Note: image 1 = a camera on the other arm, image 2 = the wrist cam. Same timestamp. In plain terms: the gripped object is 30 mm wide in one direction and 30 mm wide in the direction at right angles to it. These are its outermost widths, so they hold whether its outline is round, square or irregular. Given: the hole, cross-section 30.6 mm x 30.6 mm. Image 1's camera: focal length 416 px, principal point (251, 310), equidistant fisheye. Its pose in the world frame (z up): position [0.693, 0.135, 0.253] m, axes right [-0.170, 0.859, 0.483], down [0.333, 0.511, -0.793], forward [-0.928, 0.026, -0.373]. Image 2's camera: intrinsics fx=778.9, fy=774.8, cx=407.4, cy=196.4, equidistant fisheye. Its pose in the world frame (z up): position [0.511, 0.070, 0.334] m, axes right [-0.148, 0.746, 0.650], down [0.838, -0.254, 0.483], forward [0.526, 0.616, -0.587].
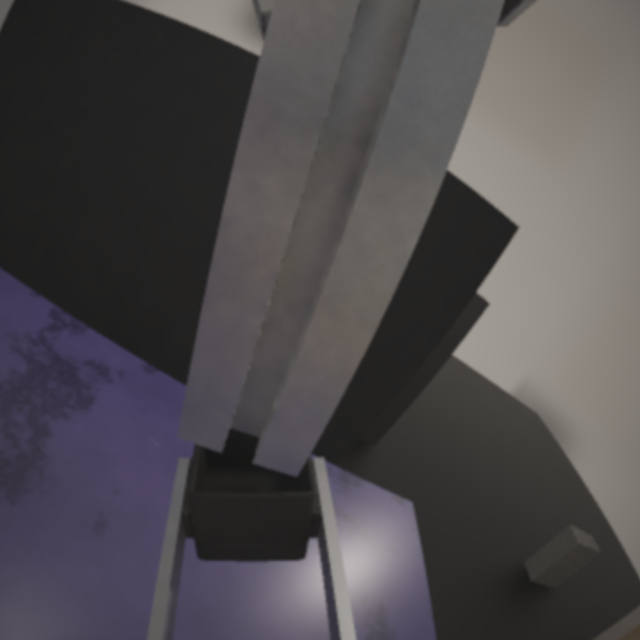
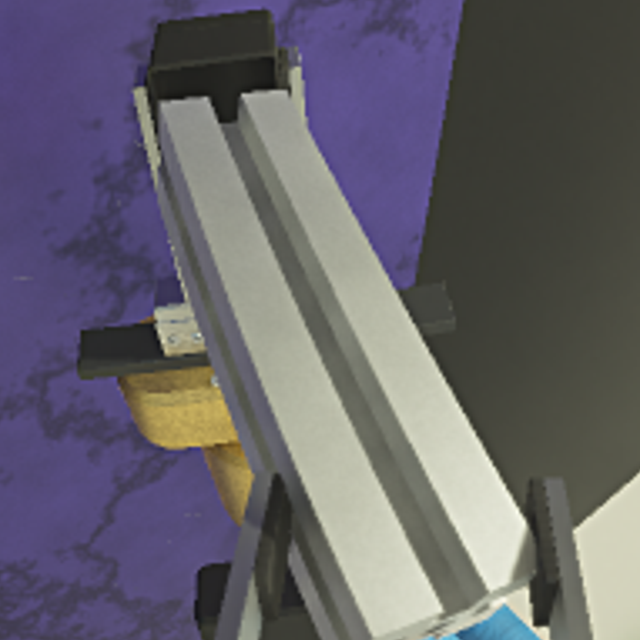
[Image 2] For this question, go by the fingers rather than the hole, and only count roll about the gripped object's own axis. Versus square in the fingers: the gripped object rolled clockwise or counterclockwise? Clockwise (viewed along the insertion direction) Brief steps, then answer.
Across its tip, its midline runs from (157, 152) to (277, 138)
Square in the fingers, that would run from (159, 164) to (277, 126)
So it's rolled about 15° clockwise
Answer: Clockwise

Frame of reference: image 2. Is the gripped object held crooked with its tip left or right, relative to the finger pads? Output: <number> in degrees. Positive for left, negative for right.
26

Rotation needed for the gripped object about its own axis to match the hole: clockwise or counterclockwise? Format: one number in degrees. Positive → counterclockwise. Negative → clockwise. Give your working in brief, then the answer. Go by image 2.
Across its tip, its midline runs from (157, 152) to (277, 138)
Matched to the hole, that would run from (158, 162) to (278, 129)
So it's rolled about 11° clockwise
Answer: 11

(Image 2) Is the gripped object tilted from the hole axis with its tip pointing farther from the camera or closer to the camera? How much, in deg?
11 degrees closer

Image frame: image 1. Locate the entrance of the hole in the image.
(251, 453)

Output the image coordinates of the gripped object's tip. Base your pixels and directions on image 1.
(250, 414)

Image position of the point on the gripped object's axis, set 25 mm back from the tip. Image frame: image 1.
(276, 342)

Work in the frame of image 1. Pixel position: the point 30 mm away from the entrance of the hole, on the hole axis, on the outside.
(251, 359)

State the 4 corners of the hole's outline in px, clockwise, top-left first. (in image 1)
(202, 421), (300, 421), (312, 491), (190, 491)

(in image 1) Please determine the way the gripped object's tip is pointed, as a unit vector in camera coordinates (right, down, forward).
[-0.23, 0.80, 0.55]

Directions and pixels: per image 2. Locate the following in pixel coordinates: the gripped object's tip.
(219, 145)

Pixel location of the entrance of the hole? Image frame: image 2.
(219, 117)

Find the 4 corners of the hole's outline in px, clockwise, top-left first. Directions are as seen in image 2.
(150, 71), (273, 55), (285, 160), (171, 175)

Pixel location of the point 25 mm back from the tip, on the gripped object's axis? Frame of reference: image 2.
(249, 218)

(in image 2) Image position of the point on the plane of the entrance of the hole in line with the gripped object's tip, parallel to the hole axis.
(219, 117)

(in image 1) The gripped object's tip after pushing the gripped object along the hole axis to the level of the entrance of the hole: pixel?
(250, 453)
